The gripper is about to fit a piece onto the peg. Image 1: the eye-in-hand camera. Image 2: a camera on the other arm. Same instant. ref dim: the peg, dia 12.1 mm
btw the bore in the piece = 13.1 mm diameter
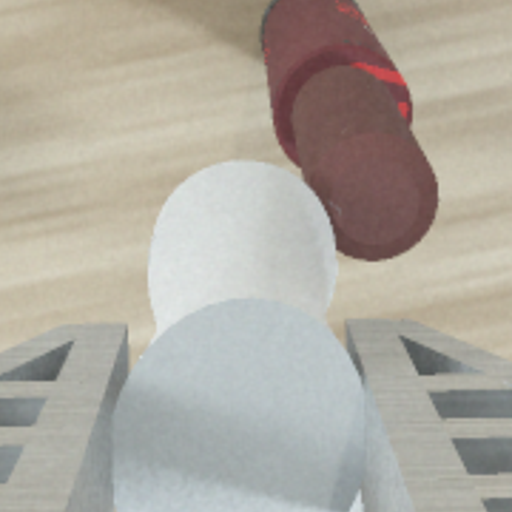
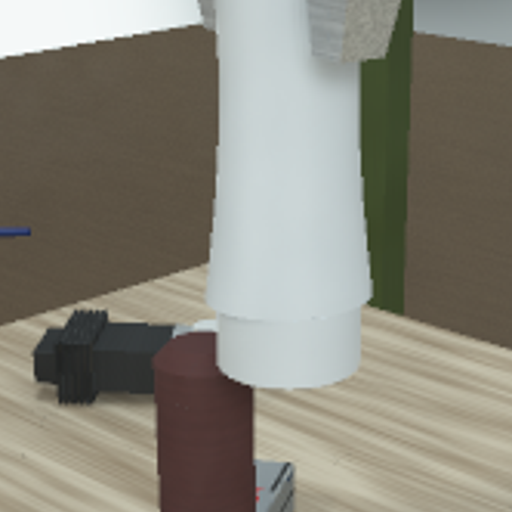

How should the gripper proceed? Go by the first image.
Shift the piece 12 mm right and 4 mm up in the image. Then push it straight on.
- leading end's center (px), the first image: (242, 248)
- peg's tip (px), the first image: (374, 201)
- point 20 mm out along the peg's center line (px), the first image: (393, 251)
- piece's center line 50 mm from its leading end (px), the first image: (239, 420)
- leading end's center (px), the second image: (288, 363)
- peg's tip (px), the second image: (202, 342)
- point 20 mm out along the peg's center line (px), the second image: (198, 175)
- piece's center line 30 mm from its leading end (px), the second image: (289, 97)
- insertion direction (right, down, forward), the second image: [0.01, 0.89, 0.46]
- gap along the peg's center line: 0 mm
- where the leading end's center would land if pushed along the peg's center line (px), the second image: (288, 365)
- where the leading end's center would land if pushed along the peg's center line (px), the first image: (242, 247)

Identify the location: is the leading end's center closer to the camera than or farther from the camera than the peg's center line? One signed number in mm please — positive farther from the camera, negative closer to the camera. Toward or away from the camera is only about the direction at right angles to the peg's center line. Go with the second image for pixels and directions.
-8

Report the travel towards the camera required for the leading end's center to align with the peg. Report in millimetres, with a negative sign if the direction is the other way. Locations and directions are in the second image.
-8
